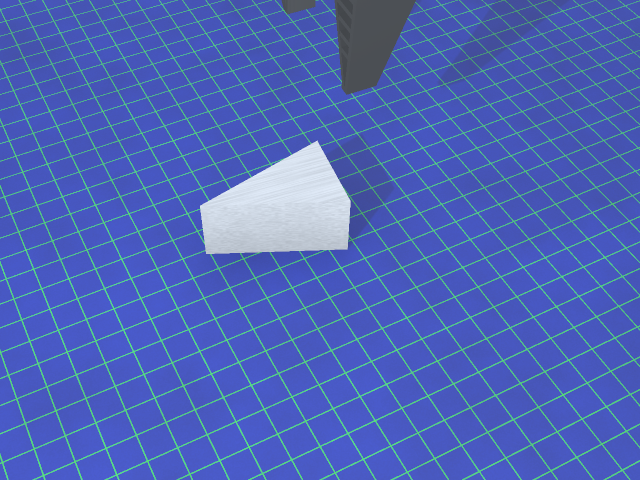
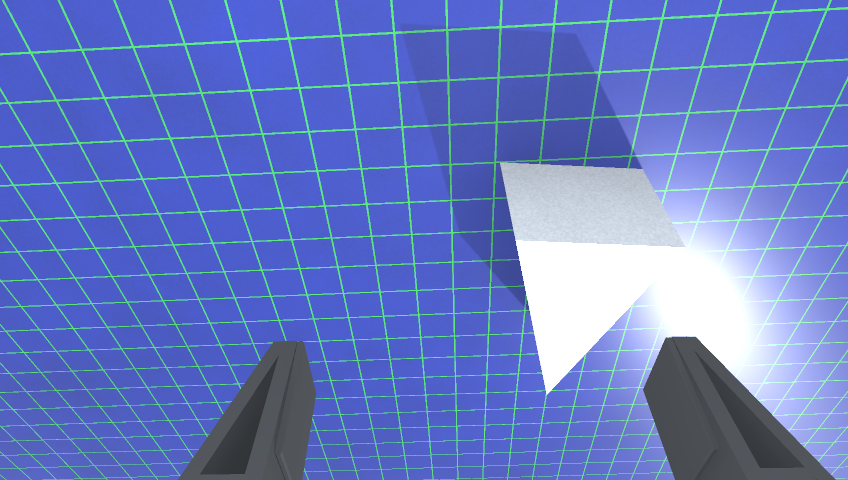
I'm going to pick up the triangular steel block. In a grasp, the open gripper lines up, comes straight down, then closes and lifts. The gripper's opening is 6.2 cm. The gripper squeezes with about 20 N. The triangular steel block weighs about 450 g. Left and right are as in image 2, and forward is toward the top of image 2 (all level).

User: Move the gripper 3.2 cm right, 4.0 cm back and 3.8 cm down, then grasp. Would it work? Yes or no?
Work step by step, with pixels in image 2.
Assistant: Open fingertips: [463, 338] and [683, 336]
Their height above the table: 4.6 cm
Way in: clear.
Between the pads: nothing. They close 0.9 cm short of it.
Answer: No

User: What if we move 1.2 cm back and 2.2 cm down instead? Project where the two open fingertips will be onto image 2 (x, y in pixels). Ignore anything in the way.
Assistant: [332, 319] and [607, 315]

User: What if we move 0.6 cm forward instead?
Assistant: [306, 347] and [662, 343]
